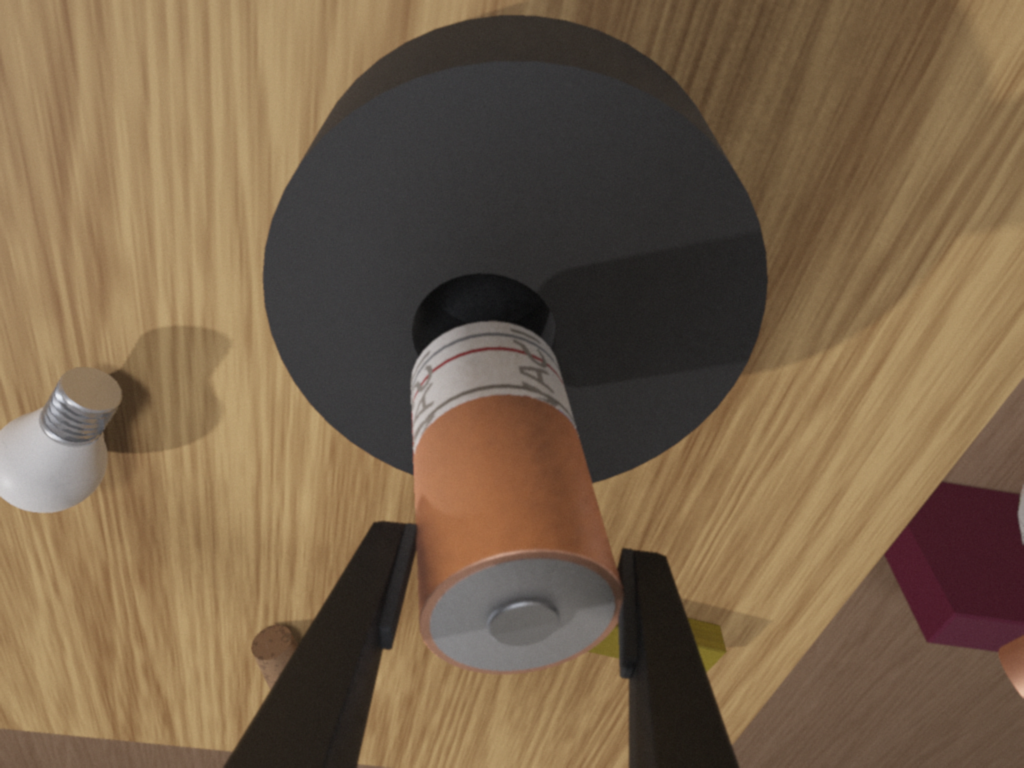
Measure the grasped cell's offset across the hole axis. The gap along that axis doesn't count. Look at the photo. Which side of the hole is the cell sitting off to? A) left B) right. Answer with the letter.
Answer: B

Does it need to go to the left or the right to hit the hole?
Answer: left

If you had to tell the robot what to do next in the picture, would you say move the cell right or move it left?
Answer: I'd say move it left.

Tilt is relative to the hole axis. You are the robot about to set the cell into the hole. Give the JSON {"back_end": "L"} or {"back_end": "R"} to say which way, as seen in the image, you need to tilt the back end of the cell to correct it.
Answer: {"back_end": "L"}

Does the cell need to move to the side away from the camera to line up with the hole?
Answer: No
